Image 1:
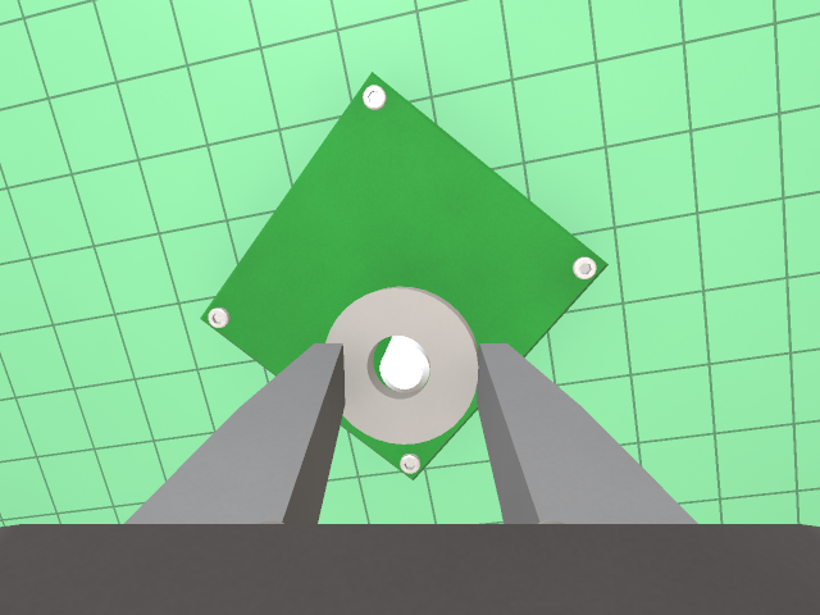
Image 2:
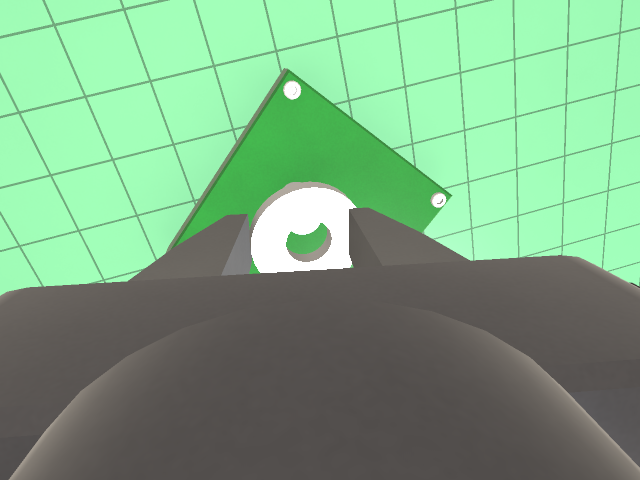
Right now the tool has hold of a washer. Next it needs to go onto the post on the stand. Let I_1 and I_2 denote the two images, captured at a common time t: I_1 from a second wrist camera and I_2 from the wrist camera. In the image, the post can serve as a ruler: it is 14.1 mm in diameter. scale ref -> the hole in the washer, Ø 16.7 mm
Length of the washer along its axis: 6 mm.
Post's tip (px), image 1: [403, 372]
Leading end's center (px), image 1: [403, 362]
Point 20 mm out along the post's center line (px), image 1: [395, 401]
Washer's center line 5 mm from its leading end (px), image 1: [399, 366]
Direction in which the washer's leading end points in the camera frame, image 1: [0.20, -0.11, 0.97]
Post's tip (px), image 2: [303, 219]
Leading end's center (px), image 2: [305, 234]
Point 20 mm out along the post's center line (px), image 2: [311, 240]
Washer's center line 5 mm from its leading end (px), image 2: [308, 240]
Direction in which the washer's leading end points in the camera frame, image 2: [-0.27, -0.46, 0.85]
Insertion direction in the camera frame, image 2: [-0.17, -0.38, 0.91]
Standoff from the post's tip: 4 mm
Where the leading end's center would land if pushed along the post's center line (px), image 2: [303, 230]
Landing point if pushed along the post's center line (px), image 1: [404, 357]

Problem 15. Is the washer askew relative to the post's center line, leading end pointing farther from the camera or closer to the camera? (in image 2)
Closer

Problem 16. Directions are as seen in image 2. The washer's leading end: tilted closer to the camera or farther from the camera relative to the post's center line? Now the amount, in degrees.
Closer, 7 deg

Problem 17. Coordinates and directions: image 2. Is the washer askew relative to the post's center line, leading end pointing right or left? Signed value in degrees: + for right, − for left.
-4

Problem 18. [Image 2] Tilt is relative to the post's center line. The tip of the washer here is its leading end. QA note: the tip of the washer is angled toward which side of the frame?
Left

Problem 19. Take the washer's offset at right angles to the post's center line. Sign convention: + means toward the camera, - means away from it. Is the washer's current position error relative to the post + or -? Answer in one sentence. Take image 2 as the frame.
The error is -.

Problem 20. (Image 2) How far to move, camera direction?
4 mm toward the camera.
